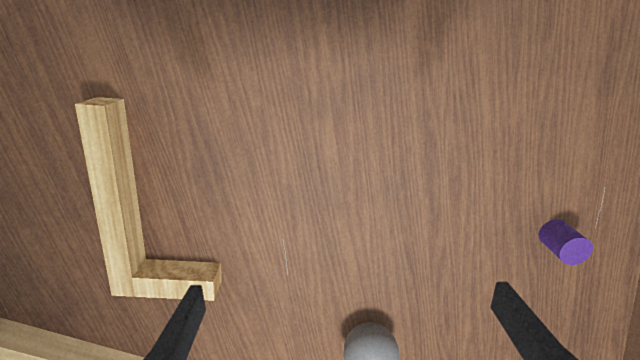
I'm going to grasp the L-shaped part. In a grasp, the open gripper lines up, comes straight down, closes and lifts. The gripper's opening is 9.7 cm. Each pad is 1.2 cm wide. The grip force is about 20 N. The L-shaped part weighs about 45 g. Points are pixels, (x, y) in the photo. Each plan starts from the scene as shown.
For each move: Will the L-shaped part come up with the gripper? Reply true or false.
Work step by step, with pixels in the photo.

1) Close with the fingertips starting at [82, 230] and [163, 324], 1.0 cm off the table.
Way in: clear.
The fingers overlap it by 1.3 cm from their tips.
They only catch its edge, so the first finger pushes it aside.
Answer: false

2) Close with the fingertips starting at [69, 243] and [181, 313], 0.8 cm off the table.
Way in: clear.
The fingers overlap it by 1.5 cm from their tips.
They meet a corner or a slope.
That's too steep for friction to hold.
Answer: false
